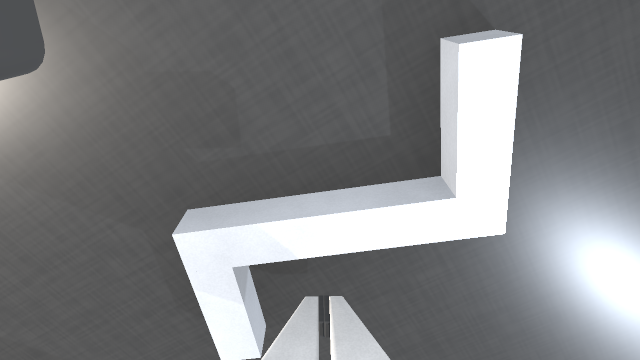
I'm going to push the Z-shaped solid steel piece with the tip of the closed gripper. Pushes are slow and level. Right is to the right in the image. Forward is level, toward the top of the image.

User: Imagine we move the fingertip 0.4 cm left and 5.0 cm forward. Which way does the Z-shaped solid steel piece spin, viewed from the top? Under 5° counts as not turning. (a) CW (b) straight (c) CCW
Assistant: a

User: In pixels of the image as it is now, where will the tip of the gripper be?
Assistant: (311, 194)

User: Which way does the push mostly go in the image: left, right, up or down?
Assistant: up

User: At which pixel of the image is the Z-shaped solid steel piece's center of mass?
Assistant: (337, 221)

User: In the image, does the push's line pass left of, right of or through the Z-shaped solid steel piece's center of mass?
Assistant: Left of it

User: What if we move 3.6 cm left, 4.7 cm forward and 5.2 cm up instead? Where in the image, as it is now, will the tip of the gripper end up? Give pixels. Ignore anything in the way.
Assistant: (168, 316)
